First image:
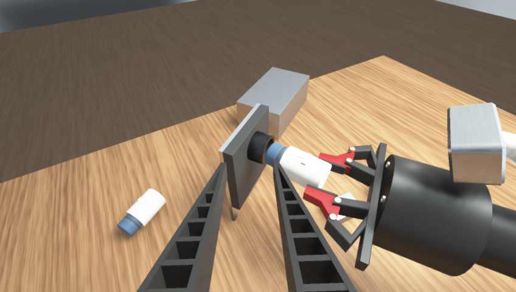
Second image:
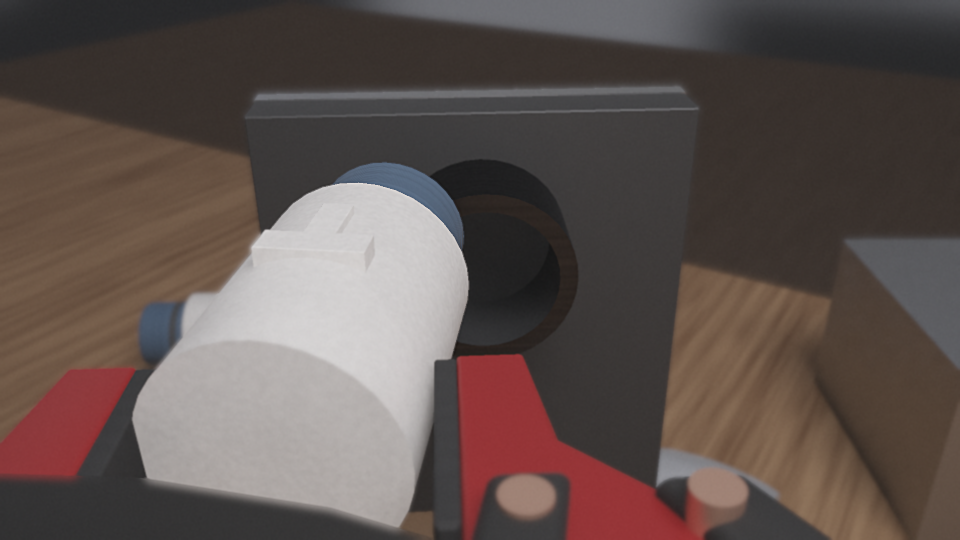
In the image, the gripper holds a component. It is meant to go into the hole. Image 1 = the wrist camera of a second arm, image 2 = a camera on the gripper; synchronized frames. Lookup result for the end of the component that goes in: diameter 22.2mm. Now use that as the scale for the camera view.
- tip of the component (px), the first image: (271, 152)
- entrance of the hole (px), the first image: (268, 150)
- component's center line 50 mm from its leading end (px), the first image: (320, 177)
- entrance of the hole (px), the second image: (485, 281)
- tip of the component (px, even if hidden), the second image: (391, 229)
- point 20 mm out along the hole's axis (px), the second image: (492, 345)
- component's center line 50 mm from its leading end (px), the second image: (282, 442)
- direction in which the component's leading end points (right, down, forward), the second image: [0.12, -0.47, 0.88]
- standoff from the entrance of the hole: 8.7 mm
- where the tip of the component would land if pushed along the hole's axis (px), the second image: (394, 207)
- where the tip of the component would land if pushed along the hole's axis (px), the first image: (262, 150)

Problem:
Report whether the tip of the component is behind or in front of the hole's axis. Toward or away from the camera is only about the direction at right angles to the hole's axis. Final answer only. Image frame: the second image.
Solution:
in front

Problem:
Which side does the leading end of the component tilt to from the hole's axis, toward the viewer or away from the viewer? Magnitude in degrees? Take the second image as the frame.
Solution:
toward, 1 deg

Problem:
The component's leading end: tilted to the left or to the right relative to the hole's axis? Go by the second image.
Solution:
right
